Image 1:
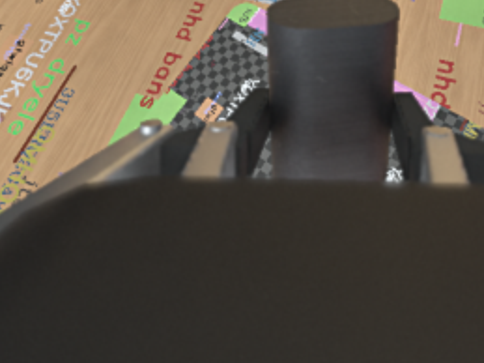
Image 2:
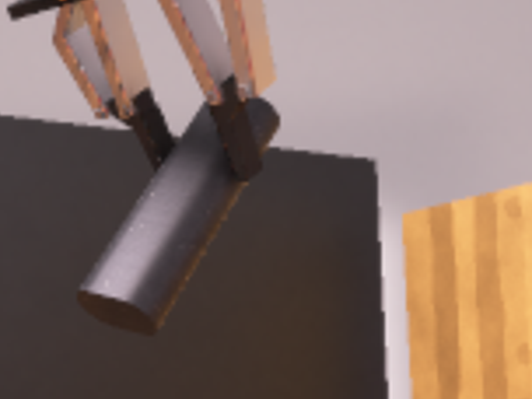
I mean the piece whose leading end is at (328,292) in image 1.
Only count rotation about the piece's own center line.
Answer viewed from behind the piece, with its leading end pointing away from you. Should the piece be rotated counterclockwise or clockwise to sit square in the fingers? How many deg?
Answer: Clockwise, 14°

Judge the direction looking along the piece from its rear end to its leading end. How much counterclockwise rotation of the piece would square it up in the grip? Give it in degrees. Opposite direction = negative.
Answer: -14
